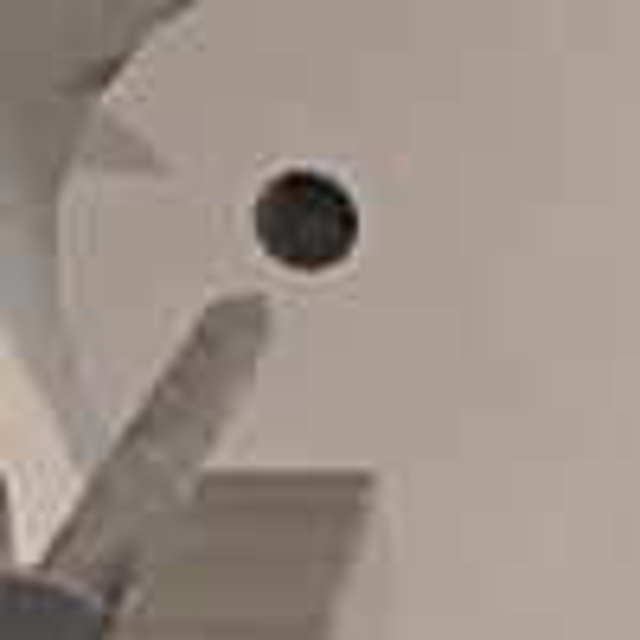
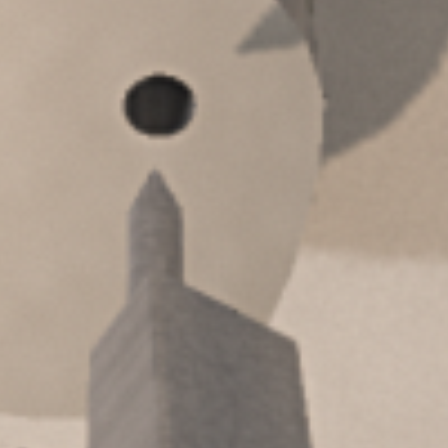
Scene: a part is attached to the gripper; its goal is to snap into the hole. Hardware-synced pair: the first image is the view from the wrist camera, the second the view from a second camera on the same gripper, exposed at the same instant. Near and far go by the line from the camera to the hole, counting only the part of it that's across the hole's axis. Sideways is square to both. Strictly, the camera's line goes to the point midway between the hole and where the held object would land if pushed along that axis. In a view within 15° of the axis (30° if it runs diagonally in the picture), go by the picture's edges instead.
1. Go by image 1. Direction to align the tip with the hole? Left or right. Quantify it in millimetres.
0.0 mm
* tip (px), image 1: [258, 296]
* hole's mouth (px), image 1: [305, 220]
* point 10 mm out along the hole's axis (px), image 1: [265, 286]
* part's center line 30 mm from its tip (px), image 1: [104, 545]
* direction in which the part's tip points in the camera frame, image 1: [0.00, -0.40, 0.92]
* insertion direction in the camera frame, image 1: [0.00, -0.40, 0.92]
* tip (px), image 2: [155, 172]
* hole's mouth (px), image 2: [159, 106]
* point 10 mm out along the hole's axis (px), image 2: [159, 184]
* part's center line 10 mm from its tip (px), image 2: [155, 258]
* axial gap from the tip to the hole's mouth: 9.6 mm
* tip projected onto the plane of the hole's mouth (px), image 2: [155, 97]
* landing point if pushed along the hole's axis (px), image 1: [297, 233]
